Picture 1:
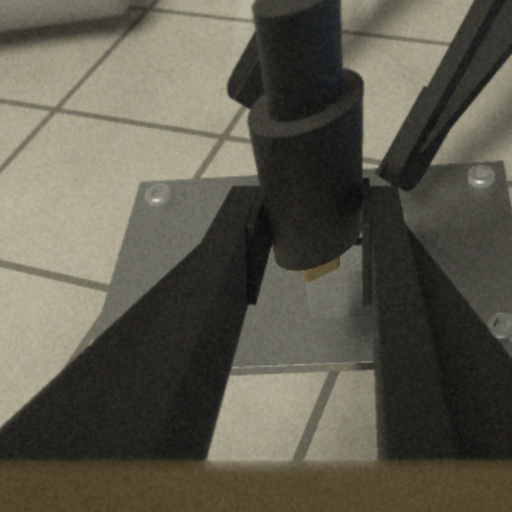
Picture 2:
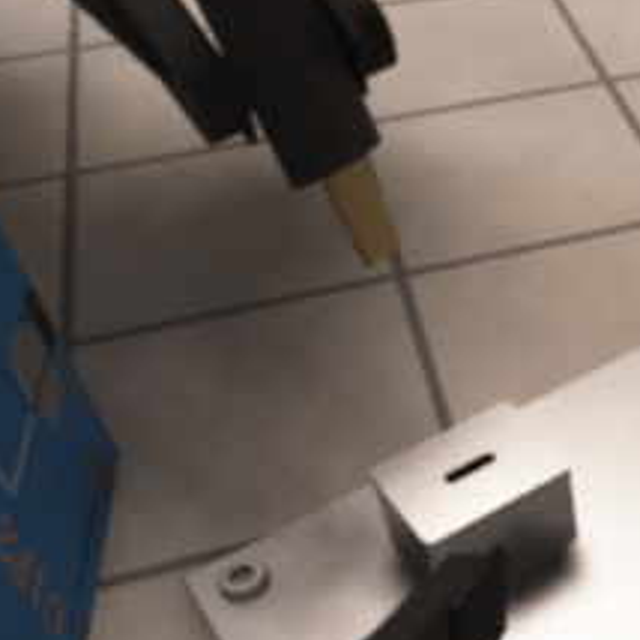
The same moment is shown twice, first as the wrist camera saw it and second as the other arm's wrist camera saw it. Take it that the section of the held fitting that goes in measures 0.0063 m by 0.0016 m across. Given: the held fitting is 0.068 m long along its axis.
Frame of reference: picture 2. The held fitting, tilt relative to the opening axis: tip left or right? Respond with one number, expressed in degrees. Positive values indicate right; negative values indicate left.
12
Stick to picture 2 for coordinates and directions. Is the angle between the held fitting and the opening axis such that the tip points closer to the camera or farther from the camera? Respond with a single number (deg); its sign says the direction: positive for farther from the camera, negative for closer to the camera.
-17
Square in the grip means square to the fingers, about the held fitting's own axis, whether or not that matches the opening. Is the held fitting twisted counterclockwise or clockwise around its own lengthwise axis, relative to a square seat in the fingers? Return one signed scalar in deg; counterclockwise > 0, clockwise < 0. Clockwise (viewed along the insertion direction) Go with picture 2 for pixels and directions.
28
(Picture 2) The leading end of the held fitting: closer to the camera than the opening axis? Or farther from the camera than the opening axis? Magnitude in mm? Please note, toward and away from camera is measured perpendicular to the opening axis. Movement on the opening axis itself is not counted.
Farther, 20.8 mm
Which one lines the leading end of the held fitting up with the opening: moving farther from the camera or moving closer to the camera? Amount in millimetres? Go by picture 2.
Closer, 20.8 mm
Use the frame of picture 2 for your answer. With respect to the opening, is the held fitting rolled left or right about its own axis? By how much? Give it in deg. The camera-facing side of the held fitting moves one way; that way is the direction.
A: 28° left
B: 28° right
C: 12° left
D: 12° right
B
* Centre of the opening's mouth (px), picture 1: (355, 241)
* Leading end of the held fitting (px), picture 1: (321, 271)
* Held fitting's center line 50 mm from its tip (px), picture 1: (306, 99)
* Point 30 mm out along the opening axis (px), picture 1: (338, 116)
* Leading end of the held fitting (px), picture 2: (383, 255)
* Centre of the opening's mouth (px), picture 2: (470, 468)
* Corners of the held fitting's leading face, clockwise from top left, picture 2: (361, 268), (394, 243), (404, 242), (371, 268)
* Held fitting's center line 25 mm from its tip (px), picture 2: (279, 42)
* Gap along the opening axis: 16.3 mm
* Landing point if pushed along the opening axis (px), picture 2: (410, 361)
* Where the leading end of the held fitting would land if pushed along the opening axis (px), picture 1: (332, 336)
